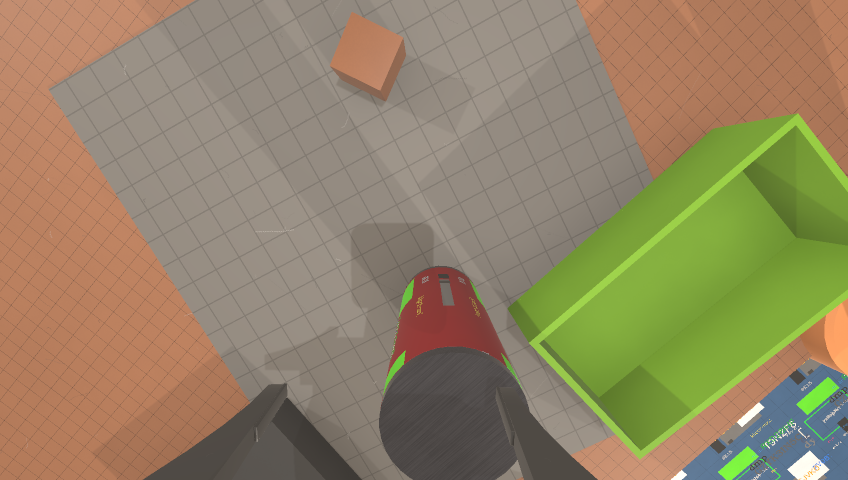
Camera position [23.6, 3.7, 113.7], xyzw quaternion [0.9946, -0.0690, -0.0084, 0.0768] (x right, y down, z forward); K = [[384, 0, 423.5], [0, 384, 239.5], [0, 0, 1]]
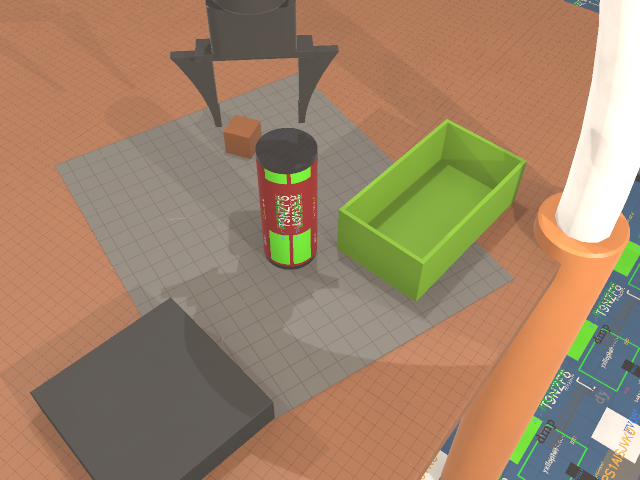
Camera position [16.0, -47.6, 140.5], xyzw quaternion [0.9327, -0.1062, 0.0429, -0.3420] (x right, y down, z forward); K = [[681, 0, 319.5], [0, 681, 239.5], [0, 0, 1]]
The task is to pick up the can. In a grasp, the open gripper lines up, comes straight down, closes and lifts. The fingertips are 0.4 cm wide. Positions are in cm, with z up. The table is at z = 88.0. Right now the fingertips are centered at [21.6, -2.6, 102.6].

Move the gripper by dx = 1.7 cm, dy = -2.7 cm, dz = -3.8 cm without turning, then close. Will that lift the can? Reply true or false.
true

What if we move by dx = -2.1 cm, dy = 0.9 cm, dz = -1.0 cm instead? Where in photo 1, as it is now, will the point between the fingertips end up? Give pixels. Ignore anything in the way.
[327, 357]
